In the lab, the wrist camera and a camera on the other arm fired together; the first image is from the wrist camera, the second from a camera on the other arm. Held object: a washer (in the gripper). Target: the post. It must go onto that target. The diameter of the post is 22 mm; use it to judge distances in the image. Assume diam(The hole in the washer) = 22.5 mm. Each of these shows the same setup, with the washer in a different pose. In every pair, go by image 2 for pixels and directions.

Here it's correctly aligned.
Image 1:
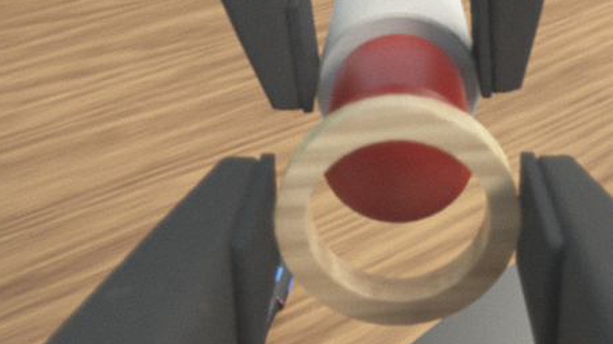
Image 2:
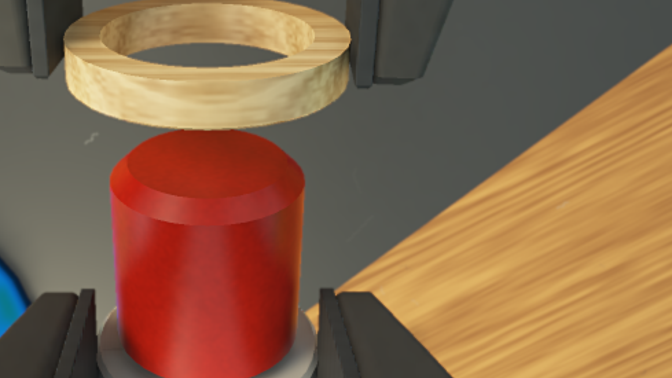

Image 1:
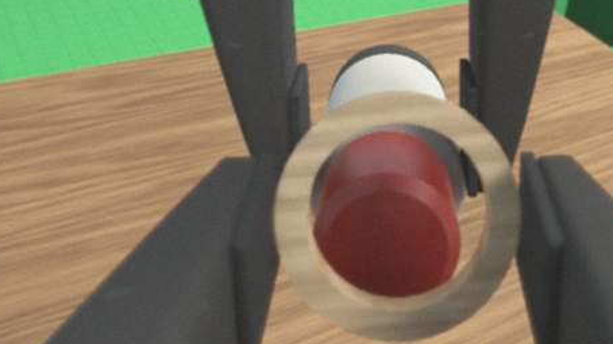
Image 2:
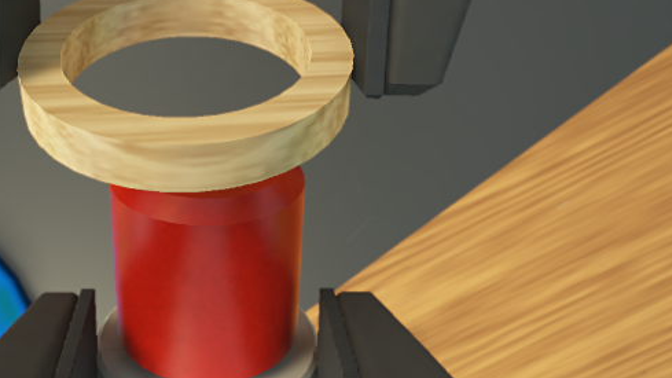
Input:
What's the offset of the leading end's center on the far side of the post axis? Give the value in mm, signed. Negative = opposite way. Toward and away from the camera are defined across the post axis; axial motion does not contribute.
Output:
-11.6
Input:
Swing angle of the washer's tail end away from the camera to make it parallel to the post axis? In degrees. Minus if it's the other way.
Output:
11
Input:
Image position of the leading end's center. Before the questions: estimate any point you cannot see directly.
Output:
[187, 93]
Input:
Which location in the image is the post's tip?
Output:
[207, 159]
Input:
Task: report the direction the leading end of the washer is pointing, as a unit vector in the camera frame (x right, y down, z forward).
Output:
[0.01, 0.83, 0.56]

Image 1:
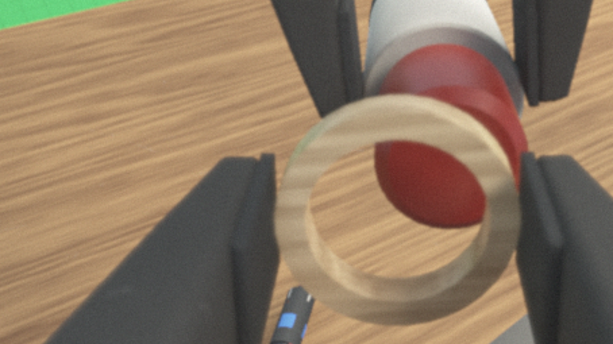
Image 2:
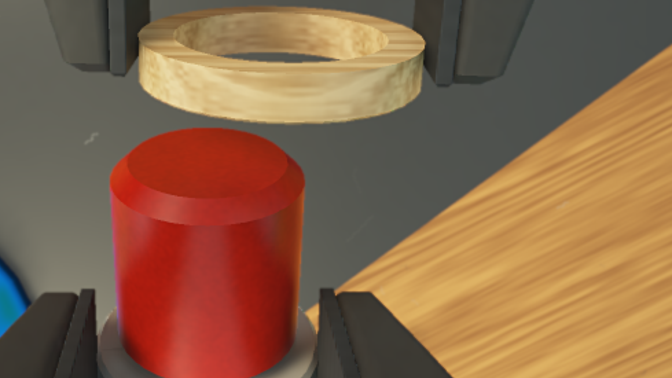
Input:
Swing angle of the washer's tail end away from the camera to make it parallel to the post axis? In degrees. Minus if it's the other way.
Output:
-4
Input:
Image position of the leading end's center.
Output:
[278, 78]
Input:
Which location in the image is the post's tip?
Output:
[207, 159]
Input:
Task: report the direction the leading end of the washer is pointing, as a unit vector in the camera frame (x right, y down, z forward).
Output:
[-0.01, 0.94, 0.34]

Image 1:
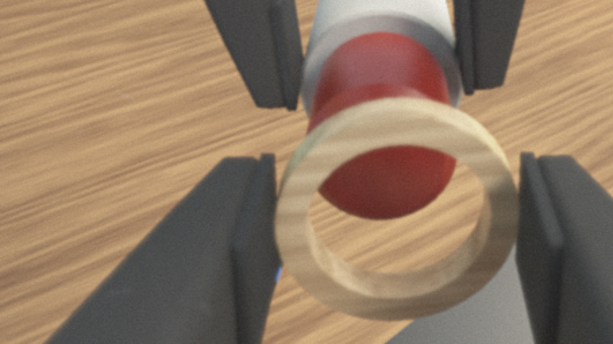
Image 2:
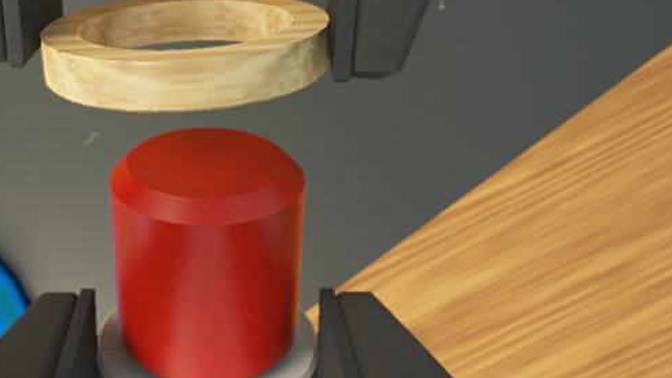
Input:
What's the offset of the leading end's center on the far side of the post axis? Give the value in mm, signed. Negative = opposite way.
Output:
-0.4
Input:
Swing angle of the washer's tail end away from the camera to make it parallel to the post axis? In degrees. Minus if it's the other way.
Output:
-4
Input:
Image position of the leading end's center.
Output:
[187, 66]
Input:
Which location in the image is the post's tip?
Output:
[207, 159]
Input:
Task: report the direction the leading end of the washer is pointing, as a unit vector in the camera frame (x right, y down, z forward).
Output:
[0.05, 0.94, 0.34]

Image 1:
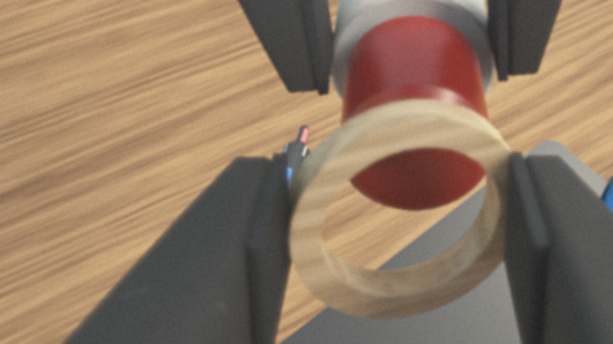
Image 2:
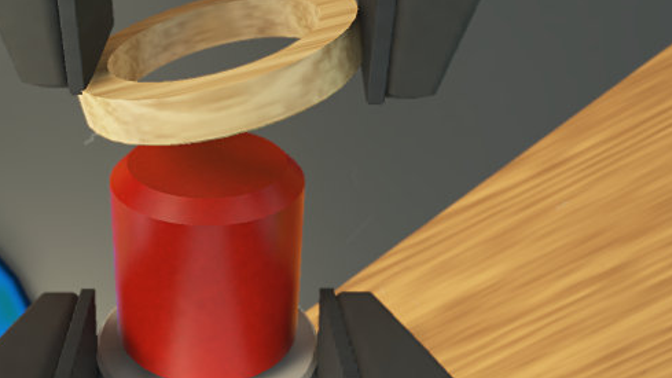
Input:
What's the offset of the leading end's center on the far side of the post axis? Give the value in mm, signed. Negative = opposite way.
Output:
-1.9
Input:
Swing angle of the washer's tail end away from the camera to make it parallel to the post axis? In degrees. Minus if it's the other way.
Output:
1
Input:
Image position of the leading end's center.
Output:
[223, 78]
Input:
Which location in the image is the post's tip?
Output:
[207, 159]
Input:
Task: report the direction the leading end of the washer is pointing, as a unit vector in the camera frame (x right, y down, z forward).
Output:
[0.24, 0.88, 0.40]
